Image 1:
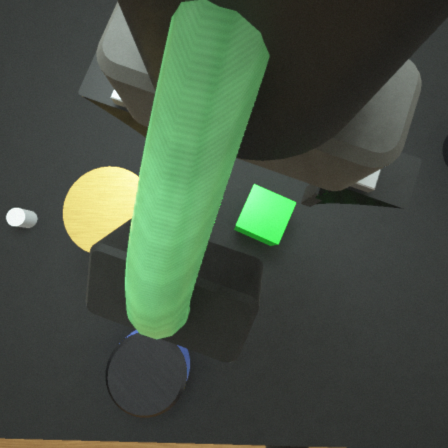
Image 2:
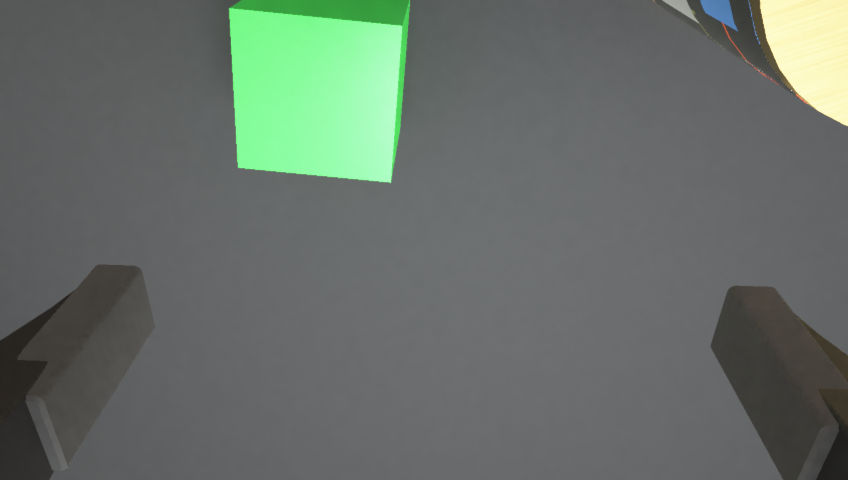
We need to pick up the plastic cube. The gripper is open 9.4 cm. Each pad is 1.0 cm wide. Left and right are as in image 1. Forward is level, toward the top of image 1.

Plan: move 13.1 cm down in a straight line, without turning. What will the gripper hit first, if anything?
The plastic cube
